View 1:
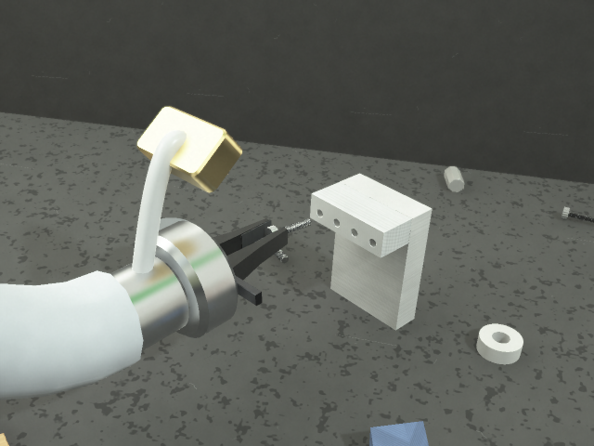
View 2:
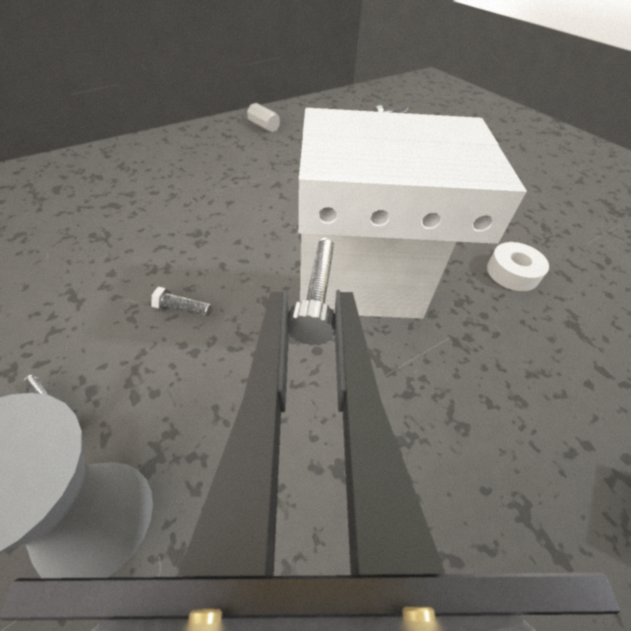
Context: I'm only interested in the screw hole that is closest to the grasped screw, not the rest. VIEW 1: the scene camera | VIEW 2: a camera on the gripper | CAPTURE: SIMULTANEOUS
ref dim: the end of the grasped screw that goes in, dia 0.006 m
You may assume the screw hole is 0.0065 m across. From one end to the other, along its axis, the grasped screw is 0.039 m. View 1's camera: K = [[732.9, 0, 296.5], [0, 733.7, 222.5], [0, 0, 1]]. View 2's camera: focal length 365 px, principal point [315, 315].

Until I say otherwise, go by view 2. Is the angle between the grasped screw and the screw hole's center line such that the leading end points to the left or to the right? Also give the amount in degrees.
7° right

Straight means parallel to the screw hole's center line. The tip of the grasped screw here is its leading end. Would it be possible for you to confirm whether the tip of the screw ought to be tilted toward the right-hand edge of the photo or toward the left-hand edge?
It ought to be tilted toward the left-hand edge.

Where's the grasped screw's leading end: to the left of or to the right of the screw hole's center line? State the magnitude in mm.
0.6 mm left

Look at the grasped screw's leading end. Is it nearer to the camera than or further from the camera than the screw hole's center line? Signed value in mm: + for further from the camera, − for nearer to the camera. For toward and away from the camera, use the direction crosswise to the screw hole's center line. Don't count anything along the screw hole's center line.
4.1

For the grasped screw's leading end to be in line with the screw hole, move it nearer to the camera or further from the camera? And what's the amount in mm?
4.1 mm nearer

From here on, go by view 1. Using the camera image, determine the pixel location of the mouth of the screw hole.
[319, 213]

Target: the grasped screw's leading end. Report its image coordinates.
[309, 222]

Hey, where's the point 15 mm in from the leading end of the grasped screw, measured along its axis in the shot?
[294, 227]

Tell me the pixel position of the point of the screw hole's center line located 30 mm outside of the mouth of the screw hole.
[292, 225]

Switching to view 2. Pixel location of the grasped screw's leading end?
[326, 244]

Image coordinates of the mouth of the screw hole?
[327, 215]

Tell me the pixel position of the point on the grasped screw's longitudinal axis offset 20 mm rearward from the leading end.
[318, 283]

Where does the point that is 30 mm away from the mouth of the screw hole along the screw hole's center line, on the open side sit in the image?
[327, 272]

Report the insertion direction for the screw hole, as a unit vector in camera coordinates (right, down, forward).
[0.02, -0.77, 0.64]

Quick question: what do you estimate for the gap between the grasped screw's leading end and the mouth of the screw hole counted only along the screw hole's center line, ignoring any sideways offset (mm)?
11.3

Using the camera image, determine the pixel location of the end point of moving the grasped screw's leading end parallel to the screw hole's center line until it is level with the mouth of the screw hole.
[326, 224]

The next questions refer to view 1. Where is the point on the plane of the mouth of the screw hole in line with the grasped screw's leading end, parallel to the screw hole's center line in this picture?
[319, 217]
